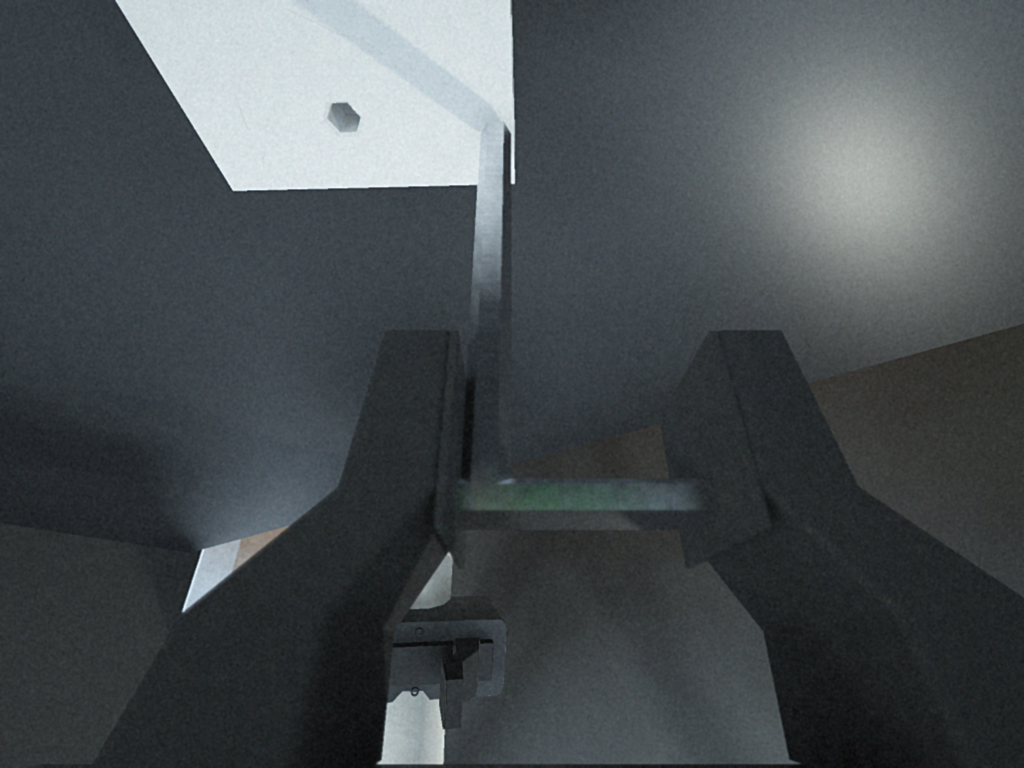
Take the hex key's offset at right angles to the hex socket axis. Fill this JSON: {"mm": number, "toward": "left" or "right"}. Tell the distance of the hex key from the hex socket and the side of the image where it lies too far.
{"mm": 30.4, "toward": "right"}
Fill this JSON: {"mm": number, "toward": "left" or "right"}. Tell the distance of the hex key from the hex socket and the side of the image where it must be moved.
{"mm": 30.4, "toward": "left"}
